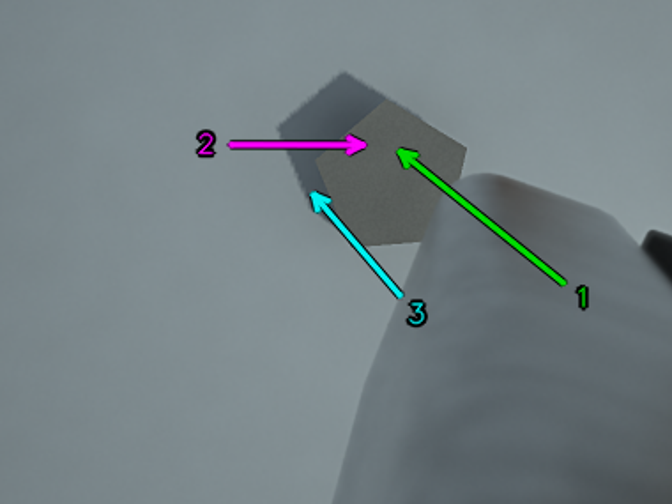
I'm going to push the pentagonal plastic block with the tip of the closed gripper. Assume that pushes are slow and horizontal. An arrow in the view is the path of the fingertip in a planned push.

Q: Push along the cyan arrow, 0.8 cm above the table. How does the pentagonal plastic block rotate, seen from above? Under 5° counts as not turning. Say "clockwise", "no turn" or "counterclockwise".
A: clockwise
